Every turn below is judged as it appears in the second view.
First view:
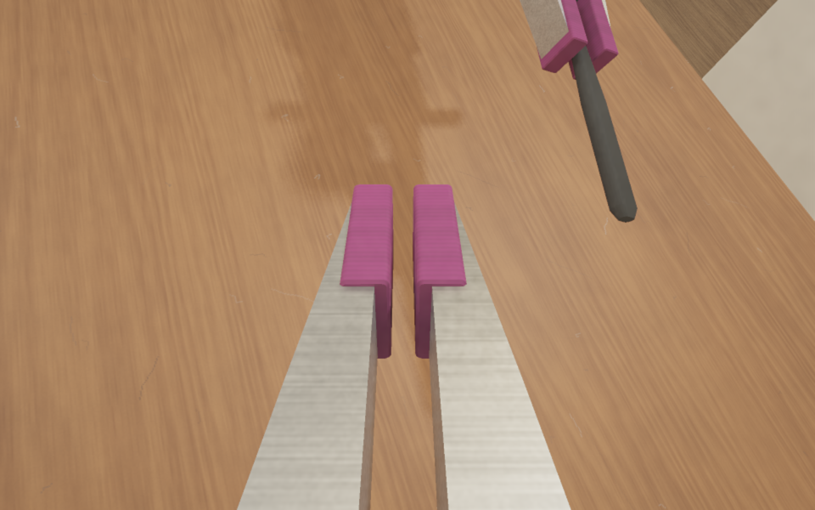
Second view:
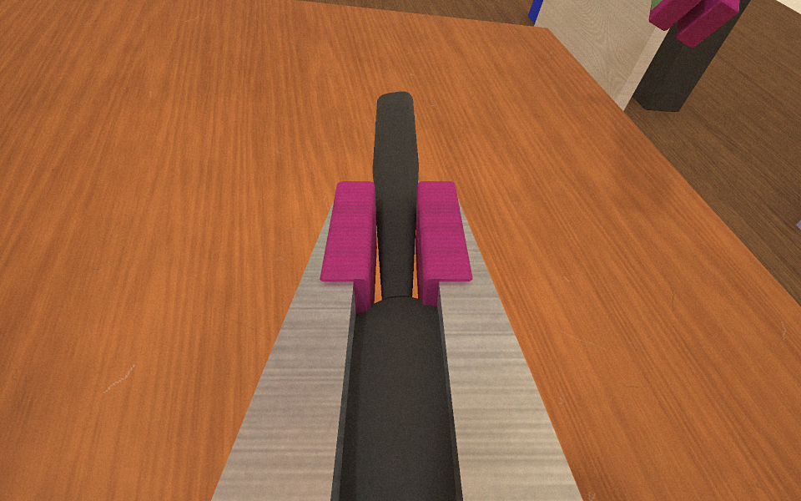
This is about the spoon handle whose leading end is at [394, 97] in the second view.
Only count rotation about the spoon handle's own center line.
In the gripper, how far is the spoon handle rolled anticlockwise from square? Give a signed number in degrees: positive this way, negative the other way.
7.6
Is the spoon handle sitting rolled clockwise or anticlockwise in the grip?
anticlockwise
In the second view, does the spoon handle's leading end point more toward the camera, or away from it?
away
